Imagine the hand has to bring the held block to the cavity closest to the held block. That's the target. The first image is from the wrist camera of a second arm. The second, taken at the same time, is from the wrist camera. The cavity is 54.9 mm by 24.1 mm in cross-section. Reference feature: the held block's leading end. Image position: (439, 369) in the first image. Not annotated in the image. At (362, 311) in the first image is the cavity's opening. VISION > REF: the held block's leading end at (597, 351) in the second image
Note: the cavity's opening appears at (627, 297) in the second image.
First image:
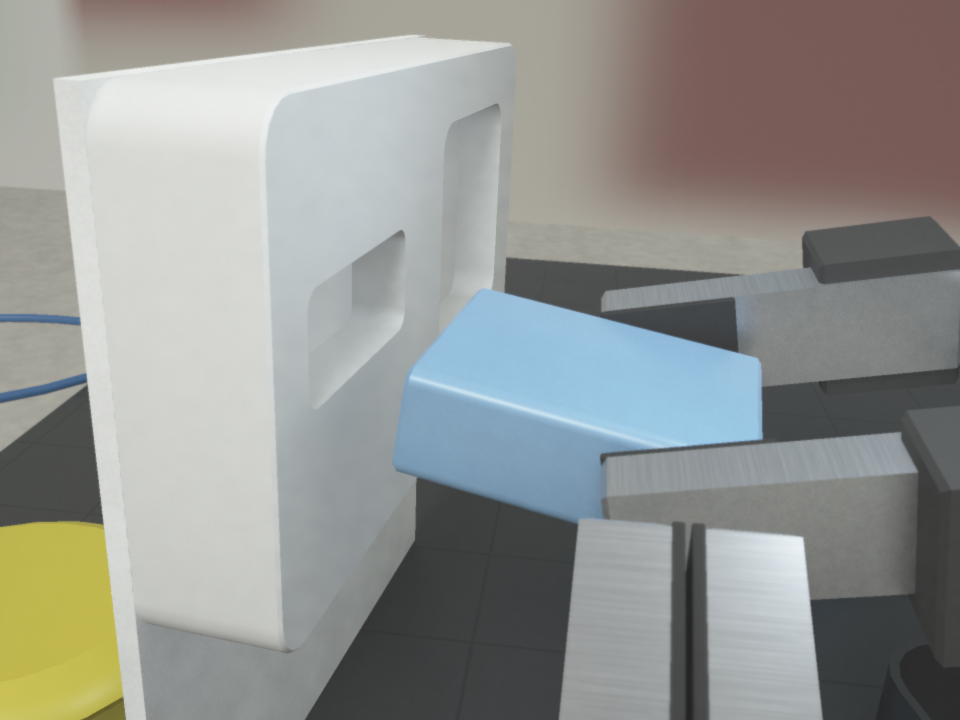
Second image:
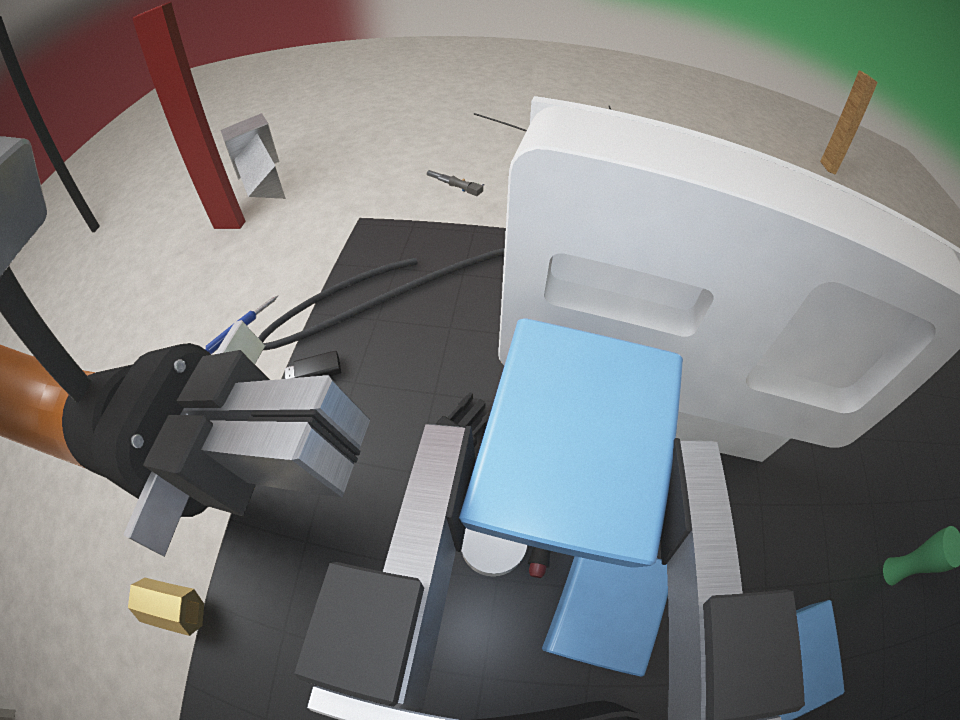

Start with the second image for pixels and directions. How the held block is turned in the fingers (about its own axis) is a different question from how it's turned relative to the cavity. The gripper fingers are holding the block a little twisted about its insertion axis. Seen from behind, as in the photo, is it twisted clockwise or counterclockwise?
Clockwise

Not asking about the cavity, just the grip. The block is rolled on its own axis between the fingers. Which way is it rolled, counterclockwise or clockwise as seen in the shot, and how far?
Clockwise, 4°
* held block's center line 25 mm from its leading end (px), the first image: (559, 402)

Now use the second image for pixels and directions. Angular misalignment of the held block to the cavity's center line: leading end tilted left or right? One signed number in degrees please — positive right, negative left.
+1

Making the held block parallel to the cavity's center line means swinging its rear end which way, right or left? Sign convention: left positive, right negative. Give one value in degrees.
-1
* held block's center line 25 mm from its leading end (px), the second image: (583, 424)
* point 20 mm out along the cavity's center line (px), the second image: (622, 343)
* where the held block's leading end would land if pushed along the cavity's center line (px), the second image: (603, 308)
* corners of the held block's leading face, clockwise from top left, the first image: (479, 288), (465, 367), (390, 468), (405, 373)
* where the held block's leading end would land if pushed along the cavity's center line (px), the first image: (351, 357)
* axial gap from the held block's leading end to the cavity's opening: 18.8 mm

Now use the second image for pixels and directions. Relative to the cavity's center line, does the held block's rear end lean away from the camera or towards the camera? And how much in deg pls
8° away

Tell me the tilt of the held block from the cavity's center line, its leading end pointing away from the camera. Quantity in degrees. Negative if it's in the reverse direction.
-8

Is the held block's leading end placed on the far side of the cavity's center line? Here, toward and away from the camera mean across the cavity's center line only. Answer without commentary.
yes

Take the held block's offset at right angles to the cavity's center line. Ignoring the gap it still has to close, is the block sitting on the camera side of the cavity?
No
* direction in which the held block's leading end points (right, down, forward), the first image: [-0.95, -0.26, 0.17]
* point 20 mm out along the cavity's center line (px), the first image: (455, 323)

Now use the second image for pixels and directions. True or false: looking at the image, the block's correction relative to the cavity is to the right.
True

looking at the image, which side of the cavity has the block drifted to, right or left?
left
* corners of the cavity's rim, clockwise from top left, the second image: (551, 250), (717, 292), (691, 339), (542, 302)
